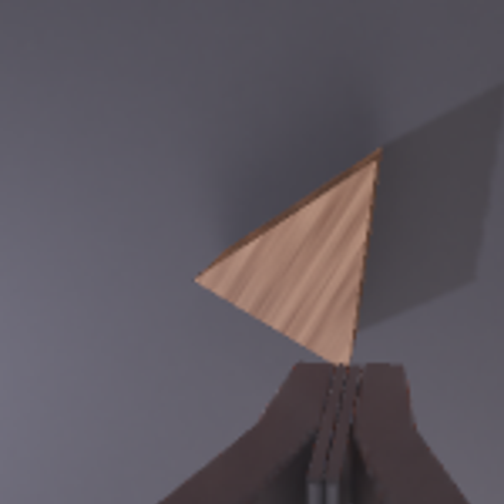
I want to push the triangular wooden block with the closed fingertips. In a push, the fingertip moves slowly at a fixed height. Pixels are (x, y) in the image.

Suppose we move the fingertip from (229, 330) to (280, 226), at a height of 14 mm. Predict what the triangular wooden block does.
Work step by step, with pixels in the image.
In the image, it goes mostly up.
The center of mass is at (313, 258).
The push's line passes left of the center of mass.
Pushing up, left of the center of mass, turns it clockwise.
Answer: It slides, and turns clockwise by about 30° (seen from above).
